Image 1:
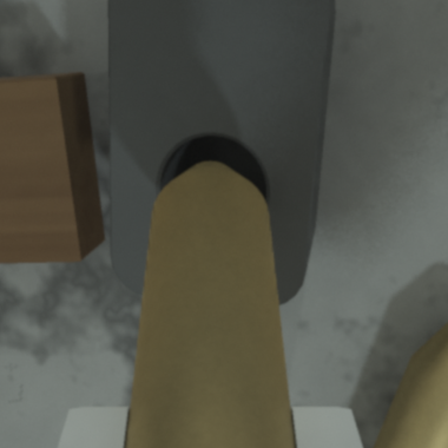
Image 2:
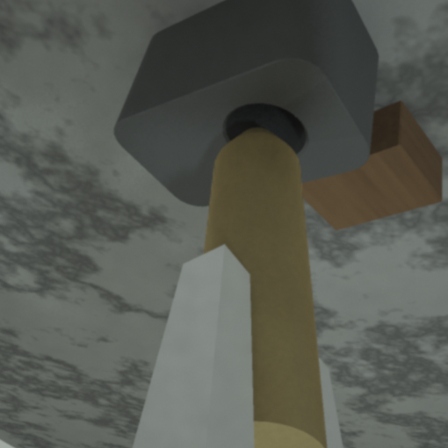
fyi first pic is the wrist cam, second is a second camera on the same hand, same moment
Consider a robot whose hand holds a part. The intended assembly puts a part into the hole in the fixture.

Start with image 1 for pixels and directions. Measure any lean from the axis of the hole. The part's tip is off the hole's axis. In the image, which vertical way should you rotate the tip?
Down
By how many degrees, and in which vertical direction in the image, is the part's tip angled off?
18° up
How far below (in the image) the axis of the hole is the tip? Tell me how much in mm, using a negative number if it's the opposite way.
-1.5
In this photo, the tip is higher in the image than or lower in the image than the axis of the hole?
Higher
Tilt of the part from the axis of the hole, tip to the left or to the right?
Left
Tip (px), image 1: [210, 186]
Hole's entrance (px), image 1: [212, 191]
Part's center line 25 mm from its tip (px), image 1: [210, 269]
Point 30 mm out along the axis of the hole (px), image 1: [175, 234]
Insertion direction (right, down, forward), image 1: [0.18, -0.37, 0.91]
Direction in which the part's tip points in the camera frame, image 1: [0.00, -0.64, 0.77]
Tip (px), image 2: [257, 146]
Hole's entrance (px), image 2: [265, 135]
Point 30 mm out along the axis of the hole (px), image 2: [241, 240]
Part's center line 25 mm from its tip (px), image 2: [256, 208]
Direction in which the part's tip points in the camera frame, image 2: [0.00, -0.64, 0.77]
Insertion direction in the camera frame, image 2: [0.17, -0.84, 0.52]
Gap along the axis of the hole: 2.9 mm
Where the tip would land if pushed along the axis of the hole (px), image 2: [259, 137]
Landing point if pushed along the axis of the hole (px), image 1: [213, 183]
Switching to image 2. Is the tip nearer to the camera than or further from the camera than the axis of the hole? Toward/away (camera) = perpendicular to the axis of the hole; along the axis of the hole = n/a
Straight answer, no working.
Further
